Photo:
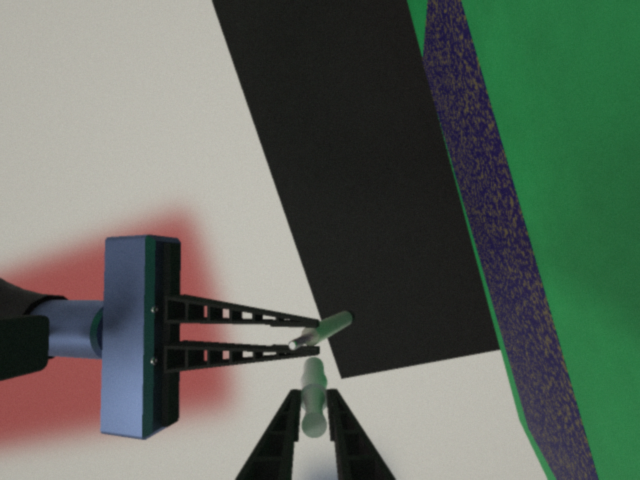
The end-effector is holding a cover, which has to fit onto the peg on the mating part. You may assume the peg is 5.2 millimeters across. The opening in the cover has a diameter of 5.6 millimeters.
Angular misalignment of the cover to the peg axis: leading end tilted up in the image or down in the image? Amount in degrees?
4° up
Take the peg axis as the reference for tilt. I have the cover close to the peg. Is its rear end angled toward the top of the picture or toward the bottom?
Bottom
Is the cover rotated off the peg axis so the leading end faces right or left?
Left
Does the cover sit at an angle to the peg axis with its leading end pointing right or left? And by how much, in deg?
19° left
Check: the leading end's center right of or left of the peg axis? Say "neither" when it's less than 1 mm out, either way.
Right
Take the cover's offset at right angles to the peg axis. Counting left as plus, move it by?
13.2 mm
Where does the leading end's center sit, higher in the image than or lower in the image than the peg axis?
Lower
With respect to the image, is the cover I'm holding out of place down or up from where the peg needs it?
down
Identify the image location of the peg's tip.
(292, 345)
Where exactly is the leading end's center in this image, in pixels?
(313, 366)
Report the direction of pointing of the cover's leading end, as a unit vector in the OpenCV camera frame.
[-0.01, 0.00, 1.00]
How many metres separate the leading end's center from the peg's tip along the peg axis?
0.0018 m
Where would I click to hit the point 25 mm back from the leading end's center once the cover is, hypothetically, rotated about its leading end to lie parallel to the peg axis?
(296, 380)
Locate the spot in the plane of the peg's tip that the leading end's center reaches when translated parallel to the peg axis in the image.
(314, 365)
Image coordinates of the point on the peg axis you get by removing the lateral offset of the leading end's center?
(290, 346)
